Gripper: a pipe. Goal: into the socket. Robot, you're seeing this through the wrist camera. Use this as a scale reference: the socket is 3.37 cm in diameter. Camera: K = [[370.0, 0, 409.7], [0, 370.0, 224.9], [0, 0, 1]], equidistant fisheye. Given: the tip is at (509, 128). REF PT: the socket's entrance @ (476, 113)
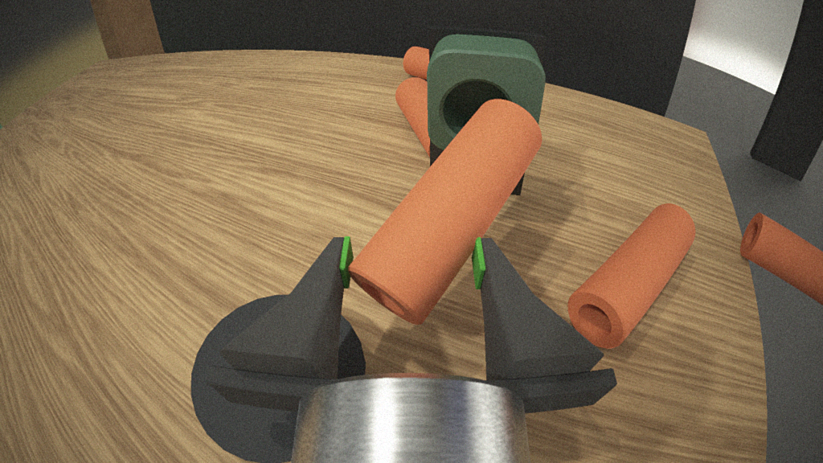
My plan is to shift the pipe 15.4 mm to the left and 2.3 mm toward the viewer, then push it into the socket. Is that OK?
Not yet. Tilt the pipe's tail end 29° to the right and 14° toward the viewer, pivoting on its tip. Then make that move, and slide it straight in.
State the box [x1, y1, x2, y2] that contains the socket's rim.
[442, 82, 510, 142]
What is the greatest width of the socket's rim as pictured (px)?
68 px
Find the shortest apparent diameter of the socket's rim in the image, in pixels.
60 px
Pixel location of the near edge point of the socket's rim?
(474, 82)
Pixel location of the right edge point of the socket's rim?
(510, 113)
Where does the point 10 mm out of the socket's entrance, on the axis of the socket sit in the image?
(476, 123)
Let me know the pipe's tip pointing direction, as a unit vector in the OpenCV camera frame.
[0.58, -0.74, 0.34]
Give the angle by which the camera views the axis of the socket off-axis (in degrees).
27°
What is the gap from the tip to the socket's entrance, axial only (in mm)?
11.4 mm
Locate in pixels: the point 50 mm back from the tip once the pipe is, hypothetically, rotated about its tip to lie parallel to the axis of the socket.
(514, 197)
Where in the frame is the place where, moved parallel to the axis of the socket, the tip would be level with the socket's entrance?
(508, 117)
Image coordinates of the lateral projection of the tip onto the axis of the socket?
(476, 124)
